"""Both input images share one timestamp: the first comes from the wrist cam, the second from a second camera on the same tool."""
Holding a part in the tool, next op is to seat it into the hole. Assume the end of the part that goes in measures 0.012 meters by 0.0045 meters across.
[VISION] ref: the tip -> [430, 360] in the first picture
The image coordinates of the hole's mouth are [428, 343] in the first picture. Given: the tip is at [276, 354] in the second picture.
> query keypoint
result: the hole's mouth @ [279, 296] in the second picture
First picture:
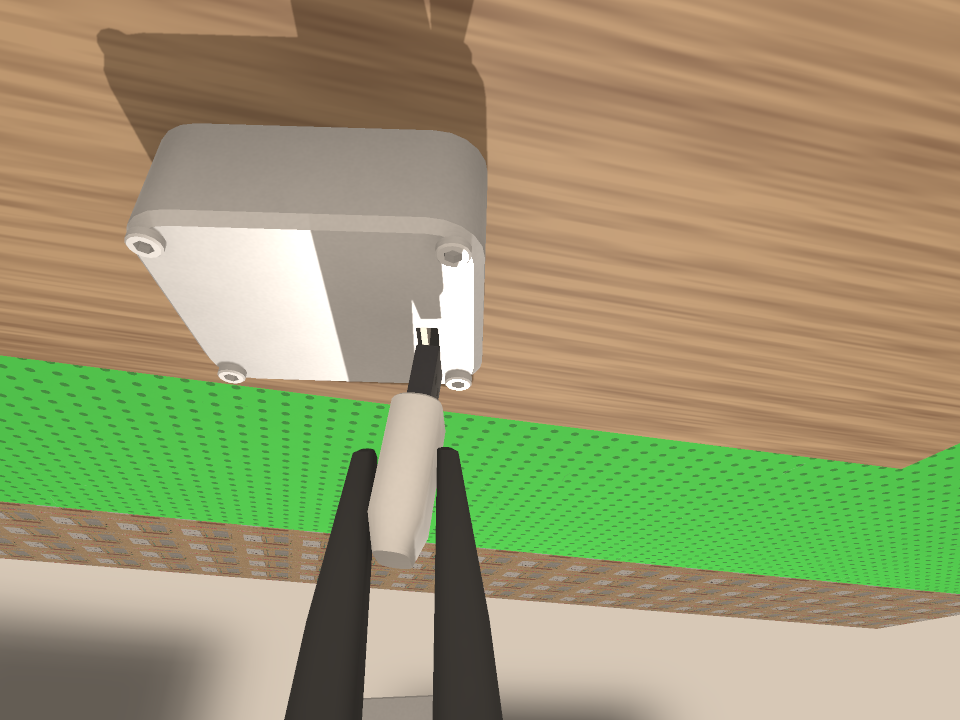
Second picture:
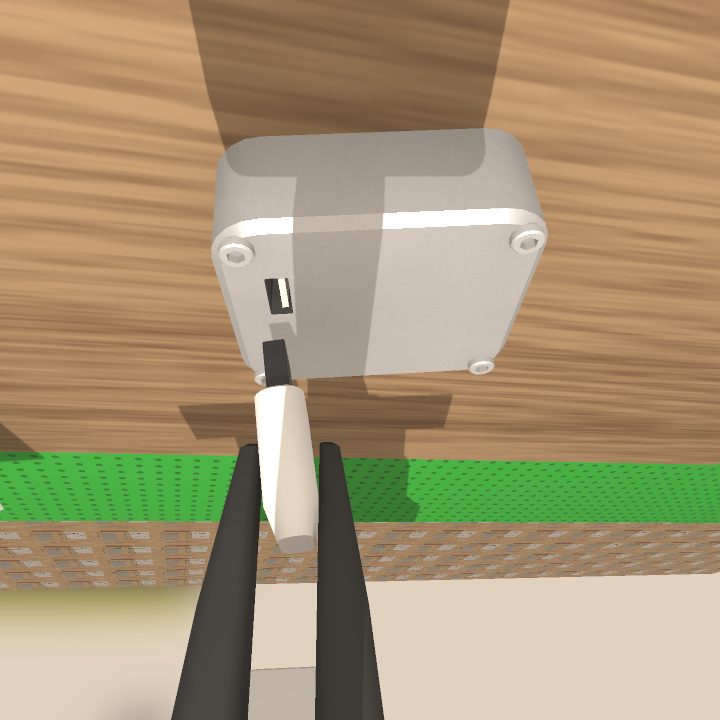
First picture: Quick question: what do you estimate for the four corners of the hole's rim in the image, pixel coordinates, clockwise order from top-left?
[415, 327], [438, 328], [440, 357], [419, 357]
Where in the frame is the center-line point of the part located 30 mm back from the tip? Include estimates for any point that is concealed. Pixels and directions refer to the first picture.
[402, 505]
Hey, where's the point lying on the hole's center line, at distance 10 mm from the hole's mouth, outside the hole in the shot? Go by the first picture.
[425, 383]
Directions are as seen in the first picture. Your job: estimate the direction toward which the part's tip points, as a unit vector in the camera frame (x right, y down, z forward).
[0.12, -0.86, 0.50]
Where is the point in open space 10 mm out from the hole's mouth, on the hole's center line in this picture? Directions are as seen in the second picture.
[279, 338]
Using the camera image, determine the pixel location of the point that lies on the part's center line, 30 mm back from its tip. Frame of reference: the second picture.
[291, 493]
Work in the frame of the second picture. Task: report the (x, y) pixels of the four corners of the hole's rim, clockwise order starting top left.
[263, 279], [288, 277], [293, 313], [271, 314]
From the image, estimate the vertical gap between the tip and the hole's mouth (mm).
9.0 mm
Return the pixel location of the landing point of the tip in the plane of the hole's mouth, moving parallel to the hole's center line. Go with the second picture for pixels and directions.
[276, 319]
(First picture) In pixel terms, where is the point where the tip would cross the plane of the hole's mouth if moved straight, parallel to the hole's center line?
[433, 322]
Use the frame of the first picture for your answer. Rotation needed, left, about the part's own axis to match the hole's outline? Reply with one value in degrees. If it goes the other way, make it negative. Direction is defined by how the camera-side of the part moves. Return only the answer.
-1
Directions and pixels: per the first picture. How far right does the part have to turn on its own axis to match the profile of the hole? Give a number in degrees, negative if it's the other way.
1
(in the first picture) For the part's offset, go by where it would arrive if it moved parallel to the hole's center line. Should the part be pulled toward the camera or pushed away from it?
pushed
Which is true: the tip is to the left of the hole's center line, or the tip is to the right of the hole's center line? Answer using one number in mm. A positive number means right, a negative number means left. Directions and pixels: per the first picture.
0.6
